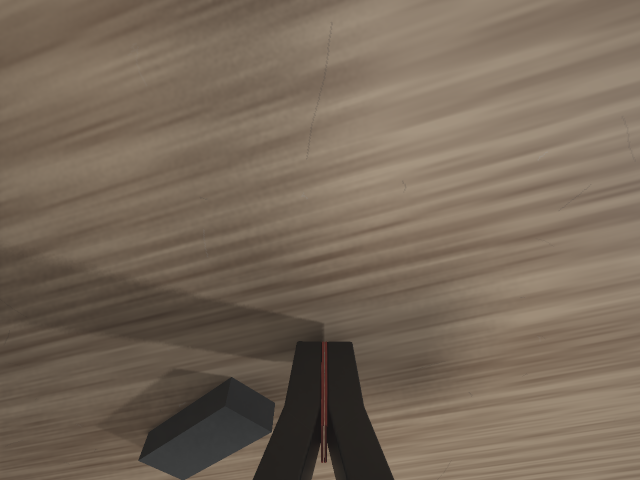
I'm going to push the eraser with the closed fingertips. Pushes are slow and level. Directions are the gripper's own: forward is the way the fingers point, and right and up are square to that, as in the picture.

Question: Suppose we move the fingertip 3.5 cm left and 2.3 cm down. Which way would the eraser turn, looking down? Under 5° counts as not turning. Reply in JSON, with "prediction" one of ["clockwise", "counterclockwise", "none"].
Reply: {"prediction": "counterclockwise"}

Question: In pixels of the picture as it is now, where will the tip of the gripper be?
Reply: (221, 403)

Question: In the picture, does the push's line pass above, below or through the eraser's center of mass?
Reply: Above it

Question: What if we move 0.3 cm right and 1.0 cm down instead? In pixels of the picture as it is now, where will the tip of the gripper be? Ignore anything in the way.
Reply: (333, 382)
